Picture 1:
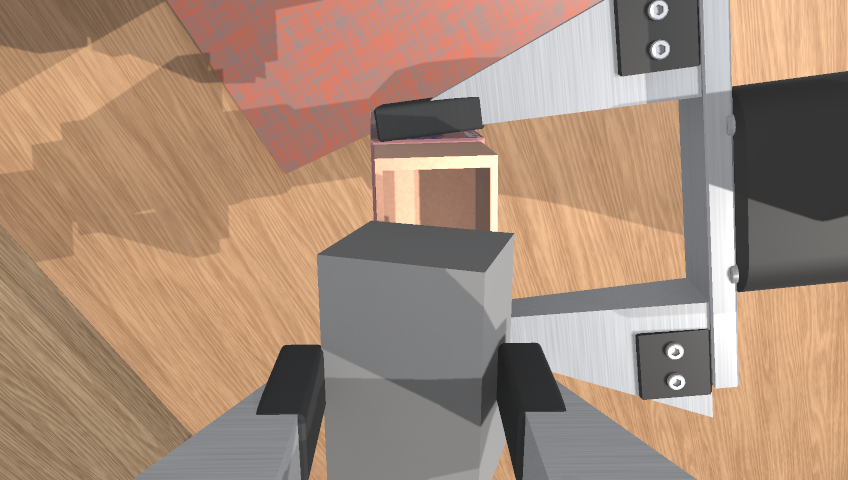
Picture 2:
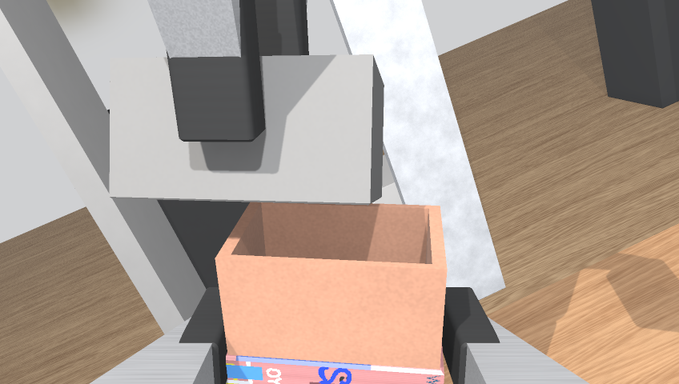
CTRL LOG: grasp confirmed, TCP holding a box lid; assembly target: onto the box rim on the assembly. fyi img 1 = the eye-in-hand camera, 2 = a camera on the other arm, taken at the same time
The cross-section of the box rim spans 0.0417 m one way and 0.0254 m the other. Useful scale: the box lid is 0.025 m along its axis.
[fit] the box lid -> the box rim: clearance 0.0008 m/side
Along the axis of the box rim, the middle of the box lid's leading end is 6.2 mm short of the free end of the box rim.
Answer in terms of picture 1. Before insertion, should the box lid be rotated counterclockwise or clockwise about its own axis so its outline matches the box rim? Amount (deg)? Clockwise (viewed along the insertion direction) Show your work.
Across its leading end, its midline runs from [373, 323] to [510, 342]
Matched to the box rim, that would run from [373, 324] to [510, 340]
So it's rolled about 1° clockwise
Answer: counterclockwise, 1°
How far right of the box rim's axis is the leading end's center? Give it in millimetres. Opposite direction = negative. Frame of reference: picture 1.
-4.1
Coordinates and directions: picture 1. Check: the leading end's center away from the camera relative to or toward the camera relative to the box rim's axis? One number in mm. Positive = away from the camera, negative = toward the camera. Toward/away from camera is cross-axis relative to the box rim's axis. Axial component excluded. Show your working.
Picture 1: leading end at [439, 332], box rim at [438, 254]
Picture 2: leading end at [260, 198], box rim at [337, 229]
Let g be the gap along the axis, d the offset away from picture 1's camera, and s the offset to the right in picture 1
s ≈ -4.1 mm
In picture 1 it looks 15.7 mm out along the axis: 0.3 g + 0.95 d + 0.05 s = 15.7
In picture 2 it looks 6.6 mm out along the axis: 0.88 g - 0.05 d - 0.47 s = 6.6
Solving: g = 6.2 mm, d = 14.8 mm
Answer: +14.8
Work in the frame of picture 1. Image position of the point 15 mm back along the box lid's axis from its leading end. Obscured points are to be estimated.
[416, 363]
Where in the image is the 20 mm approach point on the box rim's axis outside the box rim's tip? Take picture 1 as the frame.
[448, 285]
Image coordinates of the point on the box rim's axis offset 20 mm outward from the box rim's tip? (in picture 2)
[334, 134]
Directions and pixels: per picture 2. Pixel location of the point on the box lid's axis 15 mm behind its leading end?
[261, 122]
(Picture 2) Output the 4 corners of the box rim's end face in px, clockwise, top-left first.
[251, 199], [440, 205], [447, 269], [215, 258]
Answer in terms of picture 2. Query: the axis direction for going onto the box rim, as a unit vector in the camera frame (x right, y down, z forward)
[0.02, 0.91, 0.41]
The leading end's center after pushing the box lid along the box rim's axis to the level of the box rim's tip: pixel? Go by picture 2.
[262, 225]
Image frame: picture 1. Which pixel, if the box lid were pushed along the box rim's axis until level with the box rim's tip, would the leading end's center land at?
[437, 321]
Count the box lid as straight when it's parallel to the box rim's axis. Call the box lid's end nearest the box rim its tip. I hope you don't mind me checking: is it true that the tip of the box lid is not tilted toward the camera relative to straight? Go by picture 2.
No
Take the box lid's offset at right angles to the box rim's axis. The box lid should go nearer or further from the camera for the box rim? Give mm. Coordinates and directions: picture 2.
Nearer, 3.6 mm.
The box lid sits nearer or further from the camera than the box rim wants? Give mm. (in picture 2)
Further, 3.6 mm.
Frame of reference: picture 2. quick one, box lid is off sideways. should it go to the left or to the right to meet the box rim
to the right
